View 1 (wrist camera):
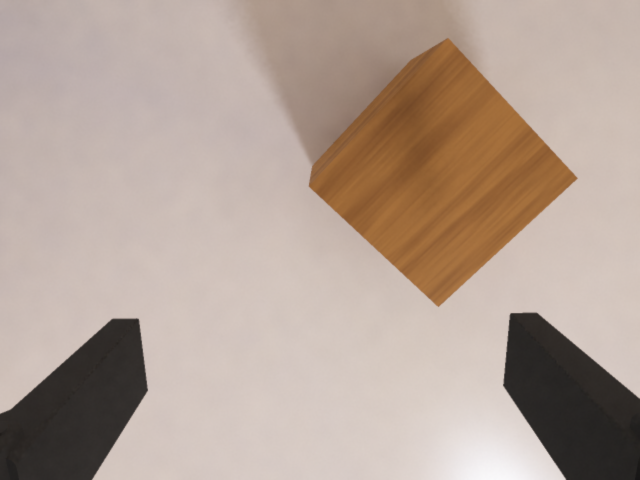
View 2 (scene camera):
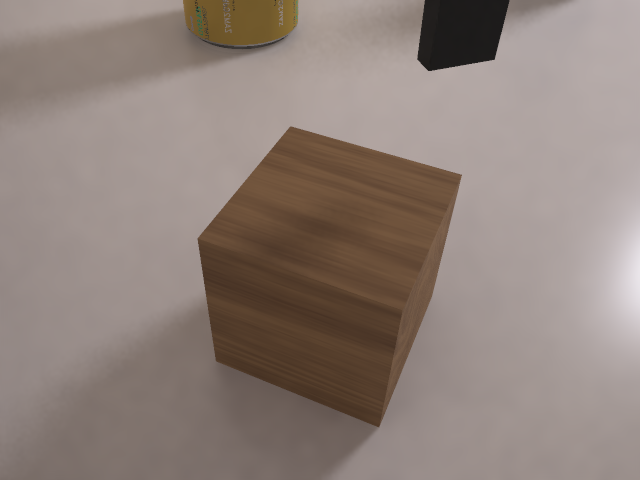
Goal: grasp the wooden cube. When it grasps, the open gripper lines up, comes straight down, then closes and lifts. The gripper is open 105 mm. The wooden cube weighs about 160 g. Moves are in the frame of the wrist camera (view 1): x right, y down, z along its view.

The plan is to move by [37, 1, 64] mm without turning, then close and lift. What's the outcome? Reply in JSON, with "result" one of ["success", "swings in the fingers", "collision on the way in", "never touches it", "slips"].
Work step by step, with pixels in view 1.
Open fingertips: [286, 320] and [534, 317]
Their height above the table: 37 mm
Way in: clear.
Between the pads: nothing. They close 5 mm to the side of it.
Answer: {"result": "never touches it"}

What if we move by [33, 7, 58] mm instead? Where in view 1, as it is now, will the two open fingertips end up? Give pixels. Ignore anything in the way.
[276, 338] and [531, 335]

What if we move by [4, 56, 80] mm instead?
[217, 433] and [446, 431]

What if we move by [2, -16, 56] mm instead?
[198, 283] and [456, 279]

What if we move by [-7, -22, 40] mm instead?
[164, 271] and [445, 267]

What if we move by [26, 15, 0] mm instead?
[233, 408] and [596, 403]

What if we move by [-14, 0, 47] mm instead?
[152, 326] and [422, 322]

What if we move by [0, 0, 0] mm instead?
[143, 355] and [506, 350]
